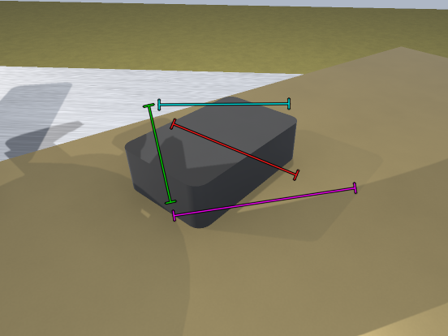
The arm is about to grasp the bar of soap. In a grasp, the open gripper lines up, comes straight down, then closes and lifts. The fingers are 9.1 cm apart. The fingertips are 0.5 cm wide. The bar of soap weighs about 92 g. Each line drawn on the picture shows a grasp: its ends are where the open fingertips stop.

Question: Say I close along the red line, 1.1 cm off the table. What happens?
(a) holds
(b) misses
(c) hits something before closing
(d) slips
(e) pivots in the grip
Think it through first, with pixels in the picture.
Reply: Open fingertips: [173, 123] and [296, 175]
Way in: clear.
The fingers overlap it by 1.4 cm from their tips.
Width at the pads: 5.4 cm
Once gripped, the pads press on it head-on.
Weight: about 92 g
Center of mass: [217, 151], 0.9 cm horizontally from the middle of where it's gripped
The pads can hold that.
Answer: a
